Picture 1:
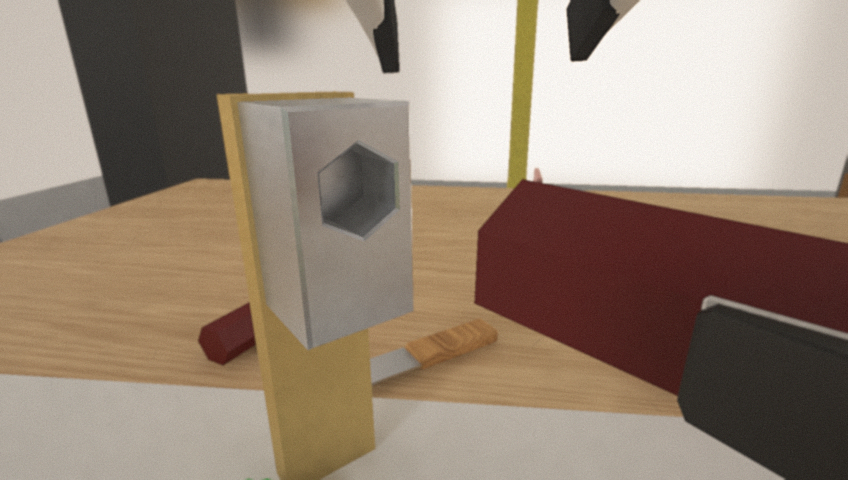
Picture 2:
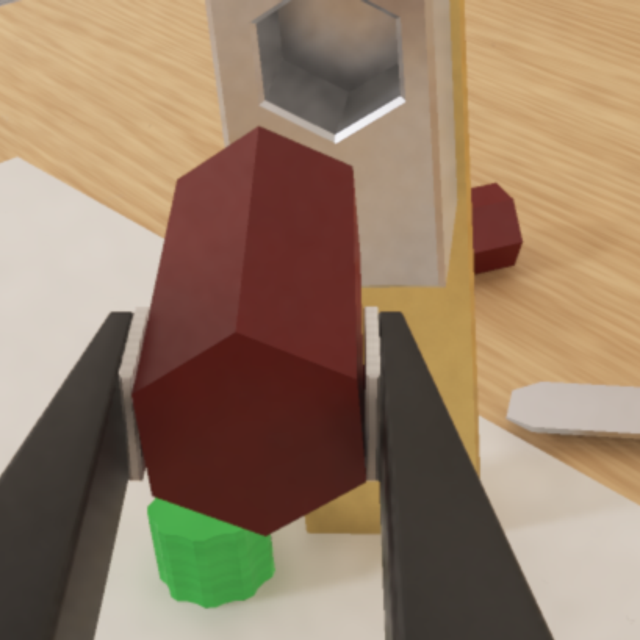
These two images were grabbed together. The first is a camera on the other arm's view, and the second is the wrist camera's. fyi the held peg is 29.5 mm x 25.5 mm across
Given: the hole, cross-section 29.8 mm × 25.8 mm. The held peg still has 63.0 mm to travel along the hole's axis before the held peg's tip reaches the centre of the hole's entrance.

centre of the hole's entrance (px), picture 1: (361, 192)
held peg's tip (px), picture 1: (516, 250)
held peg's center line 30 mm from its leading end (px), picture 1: (674, 301)
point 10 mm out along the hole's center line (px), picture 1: (378, 198)
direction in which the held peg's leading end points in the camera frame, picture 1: [-0.70, -0.26, 0.67]
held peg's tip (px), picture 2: (270, 218)
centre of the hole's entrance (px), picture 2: (328, 62)
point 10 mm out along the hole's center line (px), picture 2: (320, 82)
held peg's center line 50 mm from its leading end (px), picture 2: (253, 417)
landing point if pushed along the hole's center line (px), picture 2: (328, 62)
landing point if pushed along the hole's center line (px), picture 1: (361, 192)
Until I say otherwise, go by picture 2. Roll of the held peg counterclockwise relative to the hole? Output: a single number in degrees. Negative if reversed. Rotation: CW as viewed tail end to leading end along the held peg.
0
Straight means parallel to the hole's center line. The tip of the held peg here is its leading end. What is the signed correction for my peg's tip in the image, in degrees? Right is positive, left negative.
7°
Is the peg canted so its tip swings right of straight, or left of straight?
Left
